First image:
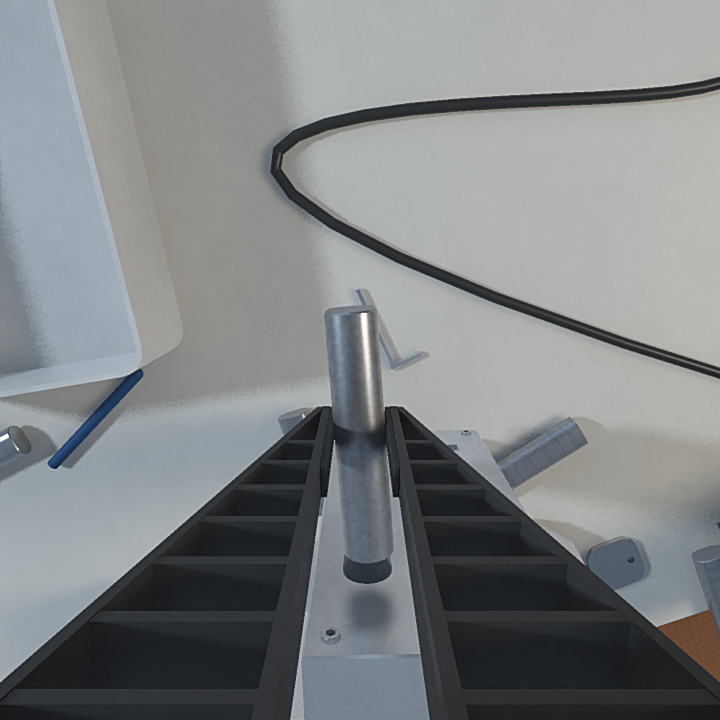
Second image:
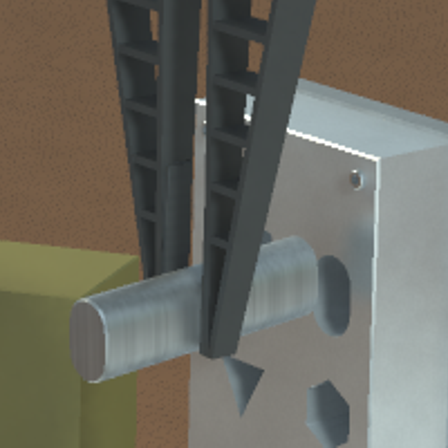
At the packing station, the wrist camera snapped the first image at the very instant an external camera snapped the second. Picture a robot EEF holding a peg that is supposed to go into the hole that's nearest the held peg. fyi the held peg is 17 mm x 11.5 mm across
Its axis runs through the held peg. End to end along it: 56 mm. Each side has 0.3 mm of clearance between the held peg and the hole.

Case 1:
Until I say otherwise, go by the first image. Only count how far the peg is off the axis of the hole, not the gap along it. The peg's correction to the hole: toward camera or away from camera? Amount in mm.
Away from camera, 6.0 mm.

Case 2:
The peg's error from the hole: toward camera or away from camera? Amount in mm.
Toward camera, 6.0 mm.

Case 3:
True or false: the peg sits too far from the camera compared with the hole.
False

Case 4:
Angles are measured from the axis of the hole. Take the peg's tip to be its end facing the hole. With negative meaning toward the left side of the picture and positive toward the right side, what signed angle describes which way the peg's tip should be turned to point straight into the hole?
-3°

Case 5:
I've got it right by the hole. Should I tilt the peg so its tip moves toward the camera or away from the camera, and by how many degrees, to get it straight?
Tip away from the camera, 2°
